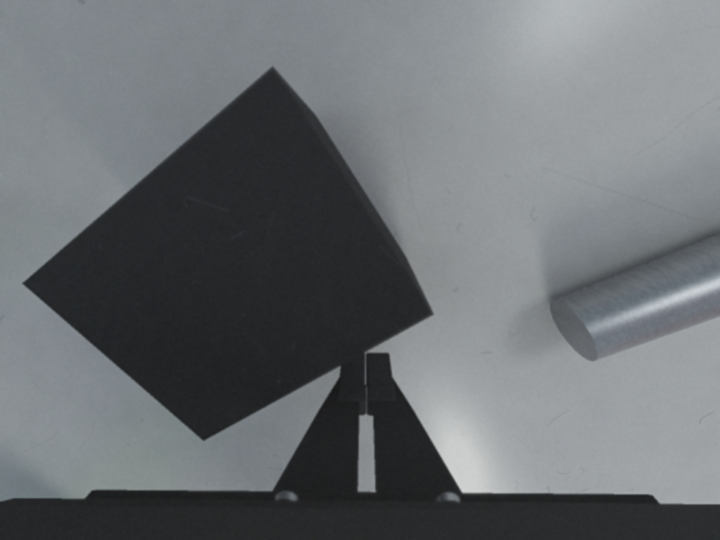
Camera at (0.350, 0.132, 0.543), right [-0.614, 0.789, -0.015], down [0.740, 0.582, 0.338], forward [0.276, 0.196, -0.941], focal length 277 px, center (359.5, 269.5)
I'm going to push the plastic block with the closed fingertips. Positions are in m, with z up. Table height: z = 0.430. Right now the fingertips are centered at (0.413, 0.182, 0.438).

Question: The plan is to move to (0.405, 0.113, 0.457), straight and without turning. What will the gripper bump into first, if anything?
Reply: The plastic block

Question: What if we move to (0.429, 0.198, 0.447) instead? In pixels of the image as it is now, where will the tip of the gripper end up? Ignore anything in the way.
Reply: (371, 413)

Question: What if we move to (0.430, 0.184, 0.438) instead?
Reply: (348, 384)

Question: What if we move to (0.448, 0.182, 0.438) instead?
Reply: (321, 405)
